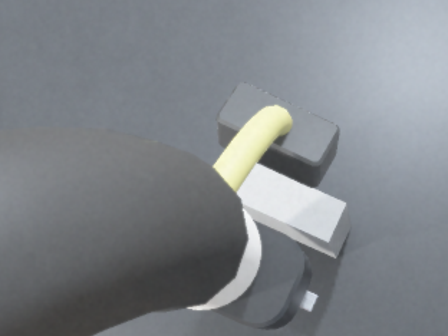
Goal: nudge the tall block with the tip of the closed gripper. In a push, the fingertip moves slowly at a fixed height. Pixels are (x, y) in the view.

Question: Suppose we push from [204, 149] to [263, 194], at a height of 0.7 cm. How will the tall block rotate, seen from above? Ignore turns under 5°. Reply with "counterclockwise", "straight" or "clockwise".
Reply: straight

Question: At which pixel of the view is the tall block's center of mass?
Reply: [291, 210]
